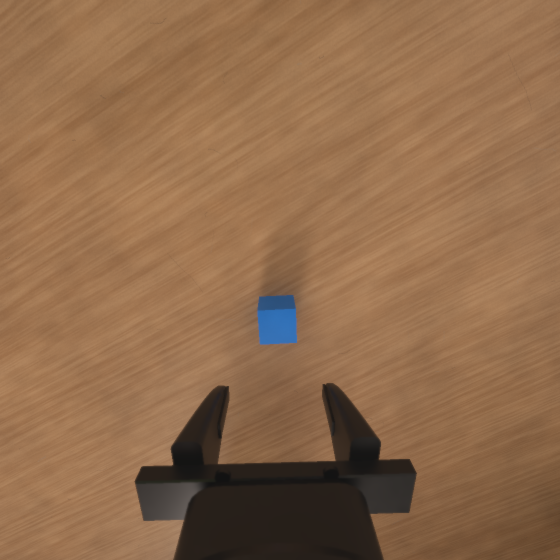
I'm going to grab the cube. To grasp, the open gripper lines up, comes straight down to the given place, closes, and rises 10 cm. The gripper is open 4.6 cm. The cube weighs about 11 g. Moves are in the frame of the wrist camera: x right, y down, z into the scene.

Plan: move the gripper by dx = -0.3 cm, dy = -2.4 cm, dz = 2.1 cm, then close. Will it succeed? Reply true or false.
false
